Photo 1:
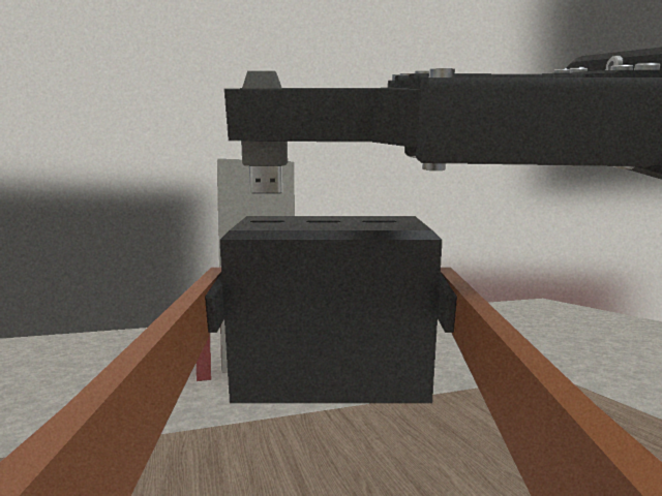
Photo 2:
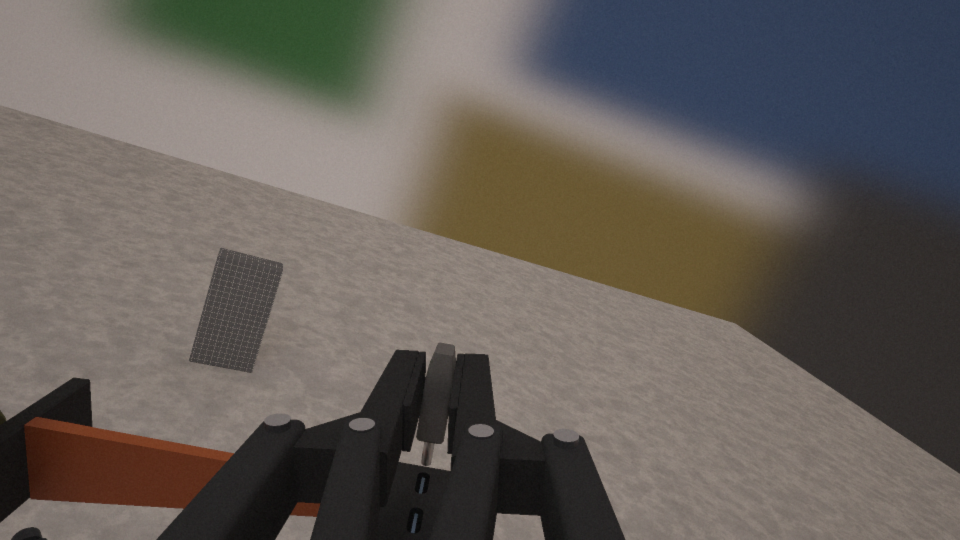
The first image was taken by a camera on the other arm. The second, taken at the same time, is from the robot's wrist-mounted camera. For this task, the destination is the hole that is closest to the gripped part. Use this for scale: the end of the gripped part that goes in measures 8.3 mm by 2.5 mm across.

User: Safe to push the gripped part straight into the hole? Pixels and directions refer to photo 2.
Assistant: Yes. It's lined up and straight, so push it straight in.
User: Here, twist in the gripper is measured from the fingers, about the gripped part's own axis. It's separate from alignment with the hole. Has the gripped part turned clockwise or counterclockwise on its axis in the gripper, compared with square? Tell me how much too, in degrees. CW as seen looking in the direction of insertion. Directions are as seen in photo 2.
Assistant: 0°
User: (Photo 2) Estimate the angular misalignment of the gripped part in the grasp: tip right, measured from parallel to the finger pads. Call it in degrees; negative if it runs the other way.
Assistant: -7
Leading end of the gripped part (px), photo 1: [266, 193]
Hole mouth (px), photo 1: [267, 221]
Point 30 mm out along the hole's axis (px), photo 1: [263, 99]
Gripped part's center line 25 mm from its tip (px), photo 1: [262, 89]
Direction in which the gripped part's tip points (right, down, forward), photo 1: [0.00, 0.97, 0.24]
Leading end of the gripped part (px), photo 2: [427, 457]
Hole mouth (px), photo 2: [422, 482]
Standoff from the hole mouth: 0.0073 m
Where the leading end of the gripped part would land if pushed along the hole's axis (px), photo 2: [422, 482]
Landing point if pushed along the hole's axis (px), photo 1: [267, 221]
